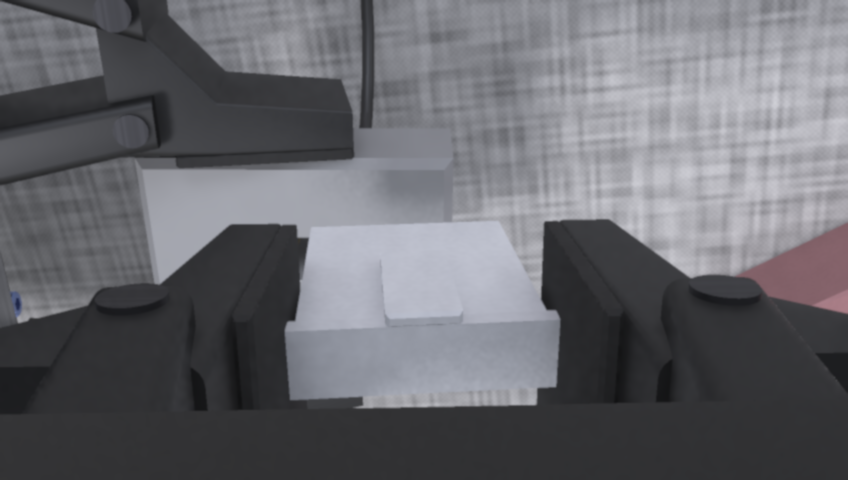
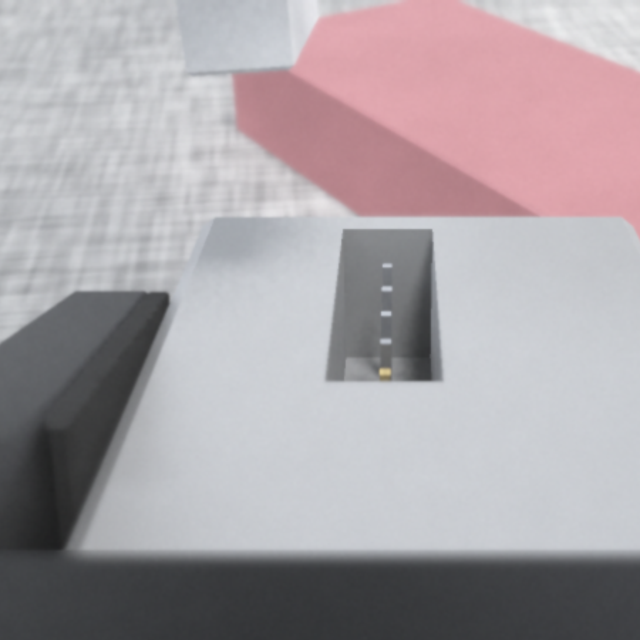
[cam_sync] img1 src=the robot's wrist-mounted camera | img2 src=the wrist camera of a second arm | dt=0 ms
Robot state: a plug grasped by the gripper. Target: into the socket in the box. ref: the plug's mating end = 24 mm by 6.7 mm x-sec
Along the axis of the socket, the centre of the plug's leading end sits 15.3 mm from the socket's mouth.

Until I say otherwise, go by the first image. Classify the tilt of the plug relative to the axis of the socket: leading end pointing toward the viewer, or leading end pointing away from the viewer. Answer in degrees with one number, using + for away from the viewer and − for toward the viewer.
4
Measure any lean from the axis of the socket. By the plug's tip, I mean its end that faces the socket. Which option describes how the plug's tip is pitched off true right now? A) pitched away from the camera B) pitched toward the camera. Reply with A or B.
A
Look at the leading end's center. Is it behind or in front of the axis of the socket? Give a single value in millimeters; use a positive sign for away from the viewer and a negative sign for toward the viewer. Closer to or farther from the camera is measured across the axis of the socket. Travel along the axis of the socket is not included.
-10.3
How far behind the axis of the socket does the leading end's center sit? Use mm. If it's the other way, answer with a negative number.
-10.3
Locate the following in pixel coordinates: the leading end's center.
(405, 247)
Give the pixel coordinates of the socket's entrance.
(345, 259)
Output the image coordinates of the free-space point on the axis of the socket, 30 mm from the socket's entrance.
(321, 369)
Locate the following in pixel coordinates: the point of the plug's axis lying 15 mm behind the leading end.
(414, 295)
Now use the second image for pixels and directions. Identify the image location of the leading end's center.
(262, 45)
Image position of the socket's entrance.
(386, 294)
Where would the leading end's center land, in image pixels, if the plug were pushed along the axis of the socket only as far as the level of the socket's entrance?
(273, 241)
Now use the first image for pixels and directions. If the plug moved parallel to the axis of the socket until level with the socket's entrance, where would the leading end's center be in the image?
(407, 204)
